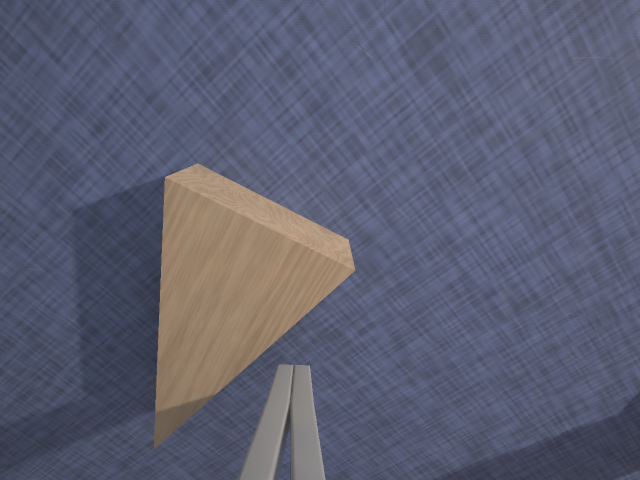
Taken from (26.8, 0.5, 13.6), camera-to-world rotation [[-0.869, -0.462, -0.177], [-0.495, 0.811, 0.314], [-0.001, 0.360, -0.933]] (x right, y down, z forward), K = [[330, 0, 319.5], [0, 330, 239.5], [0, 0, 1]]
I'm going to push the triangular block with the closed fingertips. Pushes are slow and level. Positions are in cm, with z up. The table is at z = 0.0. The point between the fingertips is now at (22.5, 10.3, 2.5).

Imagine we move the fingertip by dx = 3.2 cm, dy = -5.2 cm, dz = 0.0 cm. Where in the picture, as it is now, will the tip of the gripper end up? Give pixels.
(284, 246)

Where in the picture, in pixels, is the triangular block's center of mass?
(230, 295)

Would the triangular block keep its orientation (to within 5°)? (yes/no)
no
